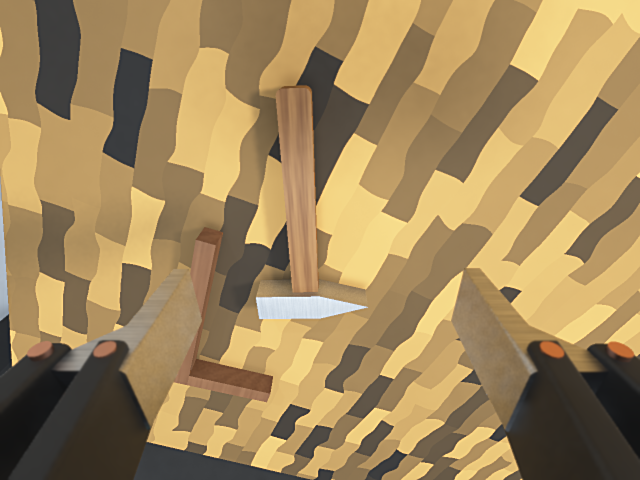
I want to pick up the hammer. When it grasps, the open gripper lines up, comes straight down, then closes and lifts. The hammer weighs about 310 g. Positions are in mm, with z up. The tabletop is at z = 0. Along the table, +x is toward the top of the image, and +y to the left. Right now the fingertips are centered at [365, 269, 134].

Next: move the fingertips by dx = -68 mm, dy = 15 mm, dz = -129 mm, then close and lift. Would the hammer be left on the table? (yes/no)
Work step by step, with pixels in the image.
Open fingertips: [249, 258] and [362, 257]
Their height above the table: 4 mm
Way in: clear.
The fingers overlap it by 13 mm from their tips.
Width at the pads: 20 mm
Once gripped, the pads press on it head-on.
Weight: about 310 g
Center of mass: [302, 290], 27 mm horizontally from the middle of where it's gripped
The pads can hold that.
Answer: no
